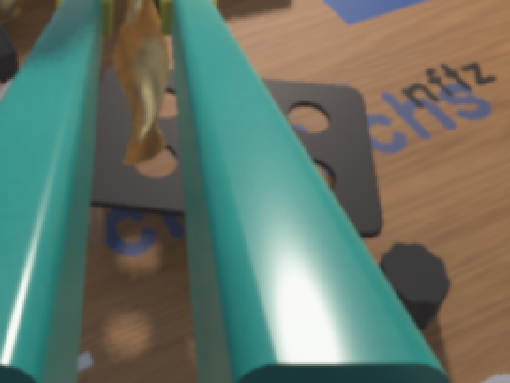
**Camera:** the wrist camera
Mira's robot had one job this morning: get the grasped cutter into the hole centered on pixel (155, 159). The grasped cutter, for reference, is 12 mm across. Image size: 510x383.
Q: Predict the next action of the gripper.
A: Tilt the grasped cutter's rear end 15° toward the camera, pivoting on its bottom. Shift the grasped cutter 2.8 mm right and 23.6 mm away from the camera. Then push it straight in.

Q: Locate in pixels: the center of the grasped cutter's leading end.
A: (144, 153)

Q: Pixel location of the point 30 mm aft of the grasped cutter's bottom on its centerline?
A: (139, 33)

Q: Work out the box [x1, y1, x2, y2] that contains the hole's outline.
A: [133, 142, 177, 177]

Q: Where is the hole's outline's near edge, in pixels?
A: (155, 177)

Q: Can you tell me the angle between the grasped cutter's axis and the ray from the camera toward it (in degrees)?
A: 54°

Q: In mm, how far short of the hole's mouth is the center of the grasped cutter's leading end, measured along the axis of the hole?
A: 31.6 mm

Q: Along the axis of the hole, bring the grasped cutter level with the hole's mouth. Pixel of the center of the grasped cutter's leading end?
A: (144, 234)

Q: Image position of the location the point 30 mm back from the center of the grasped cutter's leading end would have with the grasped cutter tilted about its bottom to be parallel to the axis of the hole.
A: (144, 55)
